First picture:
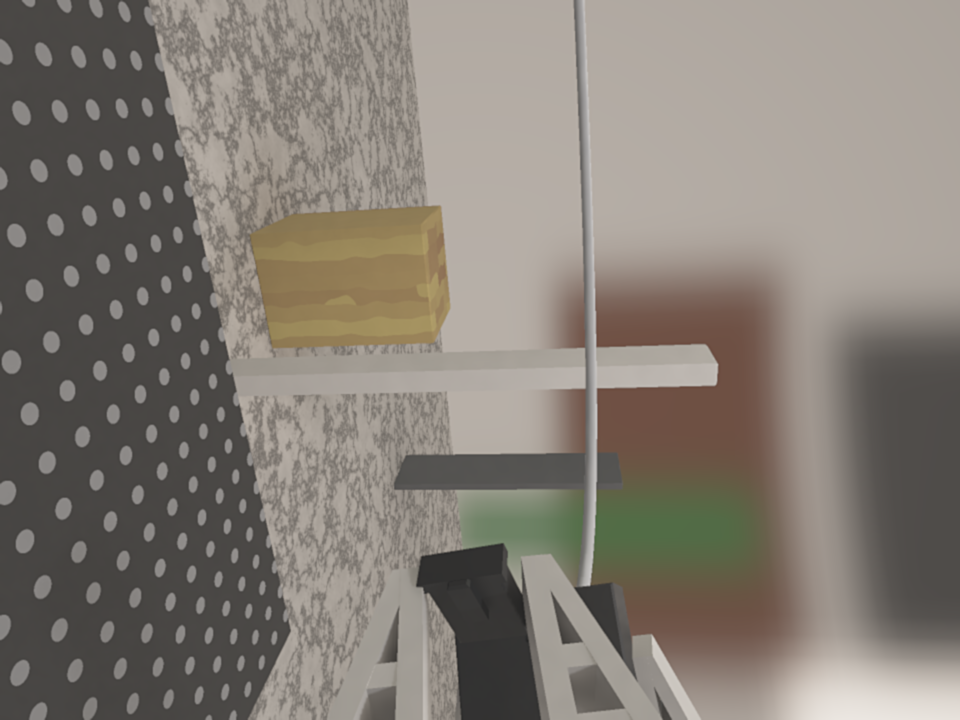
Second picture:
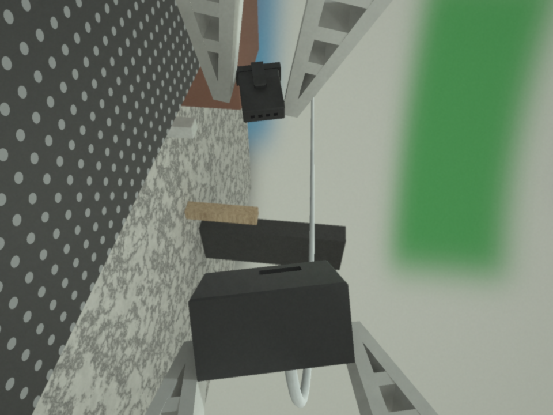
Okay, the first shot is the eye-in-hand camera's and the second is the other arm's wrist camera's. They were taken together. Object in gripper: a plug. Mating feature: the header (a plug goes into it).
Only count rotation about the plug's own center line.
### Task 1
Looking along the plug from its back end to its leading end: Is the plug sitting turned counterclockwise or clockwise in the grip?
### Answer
Clockwise

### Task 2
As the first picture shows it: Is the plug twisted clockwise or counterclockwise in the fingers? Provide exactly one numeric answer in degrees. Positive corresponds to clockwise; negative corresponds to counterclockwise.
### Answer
9
